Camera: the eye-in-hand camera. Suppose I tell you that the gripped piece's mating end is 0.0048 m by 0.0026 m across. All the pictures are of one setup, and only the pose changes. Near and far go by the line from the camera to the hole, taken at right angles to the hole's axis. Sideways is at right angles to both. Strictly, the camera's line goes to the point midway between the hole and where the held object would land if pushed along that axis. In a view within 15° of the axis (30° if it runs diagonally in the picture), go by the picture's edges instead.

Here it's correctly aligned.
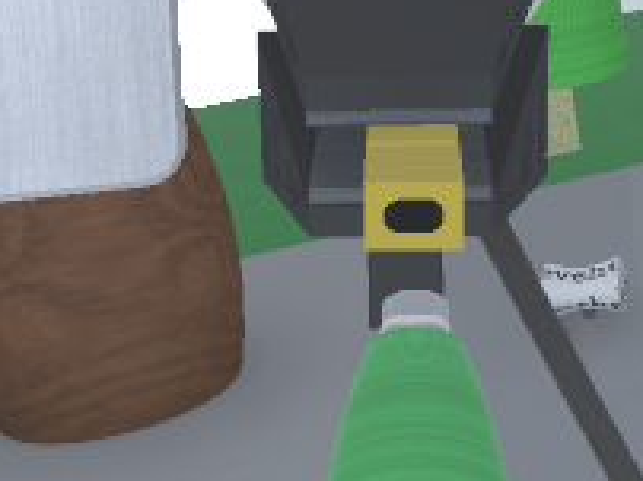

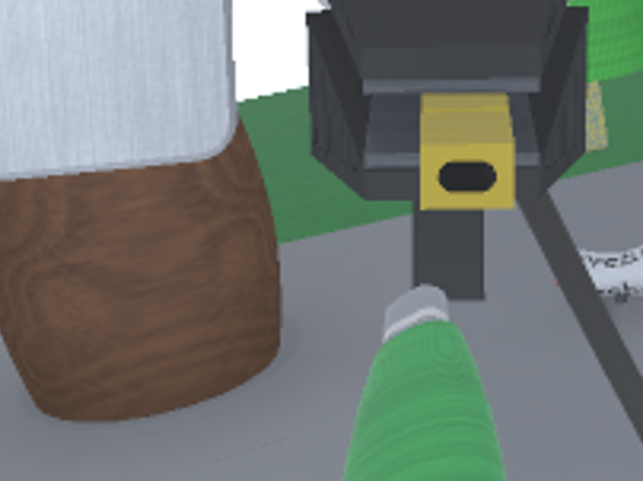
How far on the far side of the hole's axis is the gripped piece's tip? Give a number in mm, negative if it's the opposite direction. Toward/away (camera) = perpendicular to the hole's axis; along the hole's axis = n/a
0

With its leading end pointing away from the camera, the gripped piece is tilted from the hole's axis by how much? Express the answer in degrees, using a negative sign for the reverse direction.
0.1
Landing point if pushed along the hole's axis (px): (419, 181)
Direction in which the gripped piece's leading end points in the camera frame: [0.02, -0.31, 0.95]

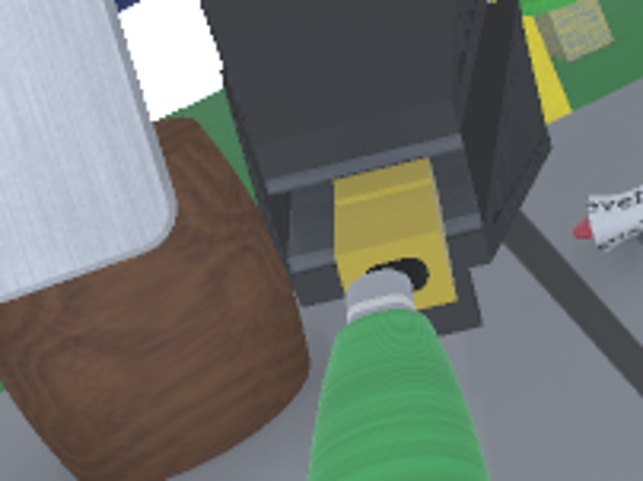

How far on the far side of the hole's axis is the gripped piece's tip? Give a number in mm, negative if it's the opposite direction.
-3

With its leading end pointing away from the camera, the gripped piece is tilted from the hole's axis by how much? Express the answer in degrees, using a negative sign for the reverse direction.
0.4
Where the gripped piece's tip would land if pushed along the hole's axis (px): (375, 247)
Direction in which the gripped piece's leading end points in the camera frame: [-0.03, -0.34, 0.94]

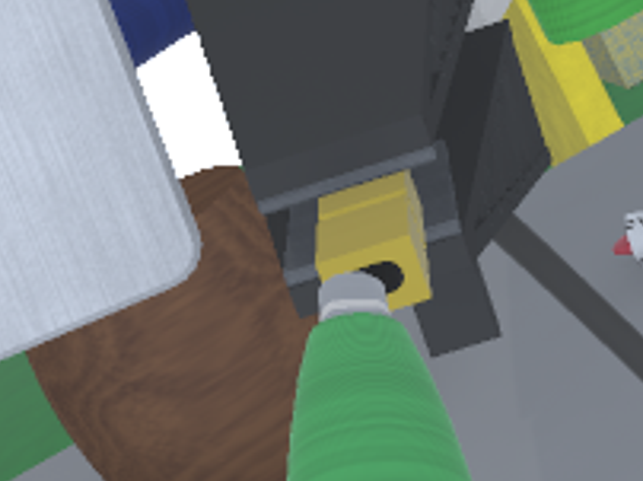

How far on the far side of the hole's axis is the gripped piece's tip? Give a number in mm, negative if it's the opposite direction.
-7

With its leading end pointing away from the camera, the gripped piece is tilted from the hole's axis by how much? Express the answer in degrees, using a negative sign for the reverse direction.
-1.1
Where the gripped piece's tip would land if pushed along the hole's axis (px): (350, 205)
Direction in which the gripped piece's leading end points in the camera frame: [-0.06, -0.33, 0.94]

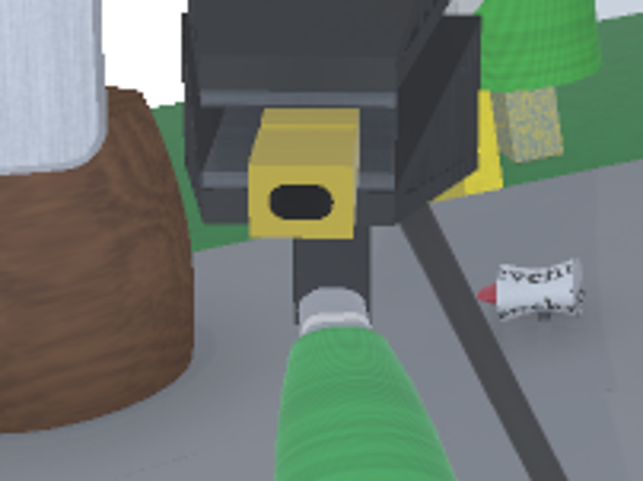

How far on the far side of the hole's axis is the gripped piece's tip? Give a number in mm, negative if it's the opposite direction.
3
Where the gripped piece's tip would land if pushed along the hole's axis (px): (336, 242)
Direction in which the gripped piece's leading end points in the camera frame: [-0.09, -0.31, 0.95]

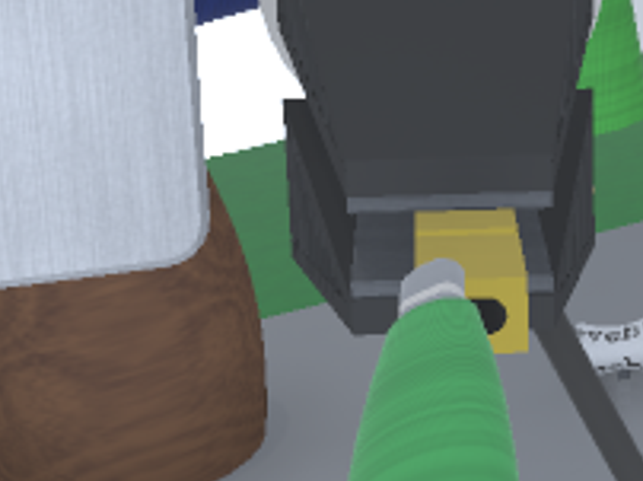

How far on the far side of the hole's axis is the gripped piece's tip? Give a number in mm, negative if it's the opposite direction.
-5

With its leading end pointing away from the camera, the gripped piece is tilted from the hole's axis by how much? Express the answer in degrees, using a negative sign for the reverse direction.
-3.9
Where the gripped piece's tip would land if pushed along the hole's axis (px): (432, 259)
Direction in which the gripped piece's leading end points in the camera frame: [0.05, -0.35, 0.94]

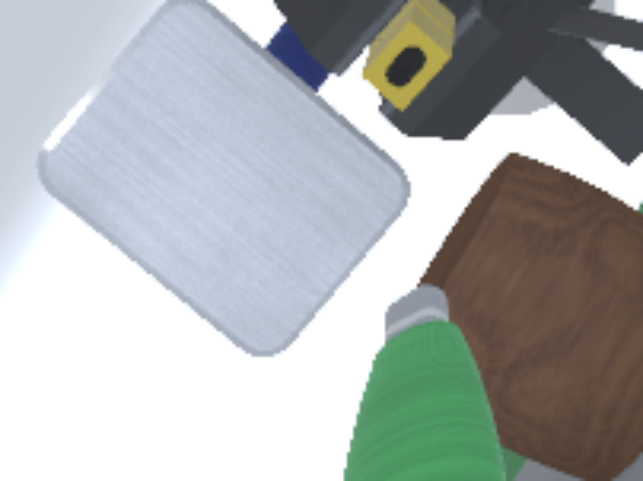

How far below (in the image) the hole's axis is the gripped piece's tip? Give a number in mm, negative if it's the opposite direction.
3

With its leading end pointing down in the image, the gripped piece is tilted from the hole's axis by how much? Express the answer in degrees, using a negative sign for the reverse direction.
-1.6
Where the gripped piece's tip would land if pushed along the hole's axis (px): (439, 91)
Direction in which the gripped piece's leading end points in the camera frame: [0.02, -0.31, 0.95]

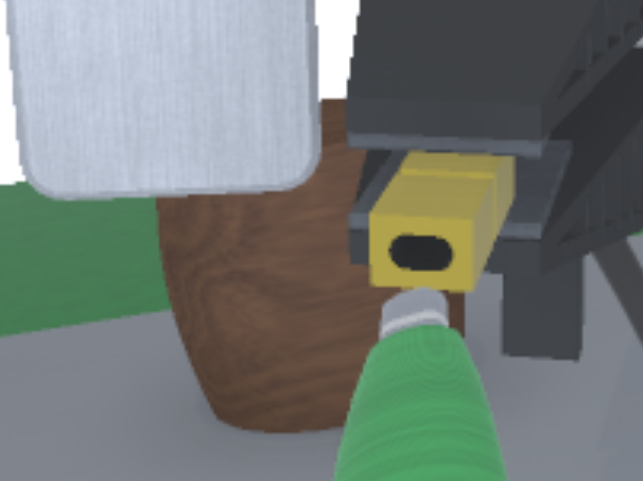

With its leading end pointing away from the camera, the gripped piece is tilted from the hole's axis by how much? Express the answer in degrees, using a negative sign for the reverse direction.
5.3
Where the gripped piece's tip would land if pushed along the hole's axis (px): (436, 255)
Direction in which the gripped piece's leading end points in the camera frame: [0.02, -0.31, 0.95]
